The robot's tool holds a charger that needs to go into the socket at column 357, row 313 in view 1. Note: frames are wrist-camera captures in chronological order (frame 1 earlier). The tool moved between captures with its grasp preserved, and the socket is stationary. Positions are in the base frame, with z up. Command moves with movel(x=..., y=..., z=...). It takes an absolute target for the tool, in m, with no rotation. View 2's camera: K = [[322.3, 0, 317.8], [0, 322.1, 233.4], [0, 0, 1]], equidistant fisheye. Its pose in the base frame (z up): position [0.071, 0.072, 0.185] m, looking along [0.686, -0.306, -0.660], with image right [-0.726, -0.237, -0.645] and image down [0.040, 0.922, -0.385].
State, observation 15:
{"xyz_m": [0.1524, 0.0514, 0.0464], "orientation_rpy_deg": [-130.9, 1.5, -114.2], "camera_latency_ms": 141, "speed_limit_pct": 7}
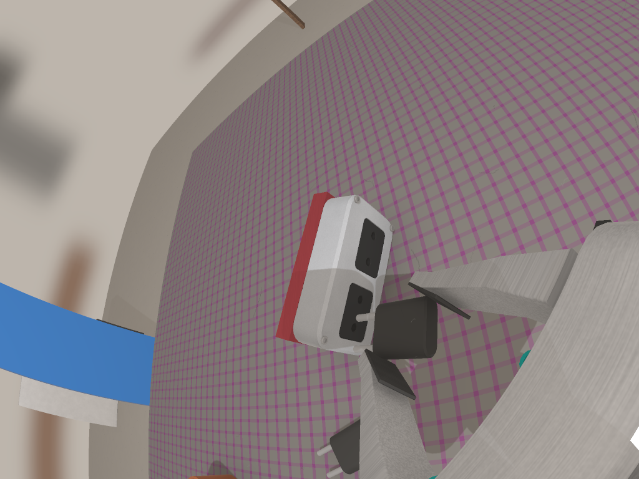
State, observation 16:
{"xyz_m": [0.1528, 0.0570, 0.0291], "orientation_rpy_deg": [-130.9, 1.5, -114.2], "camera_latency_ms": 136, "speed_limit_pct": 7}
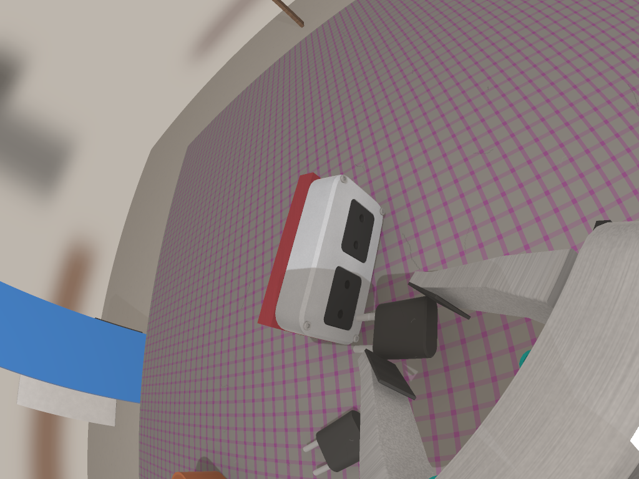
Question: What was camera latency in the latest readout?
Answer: 136 ms
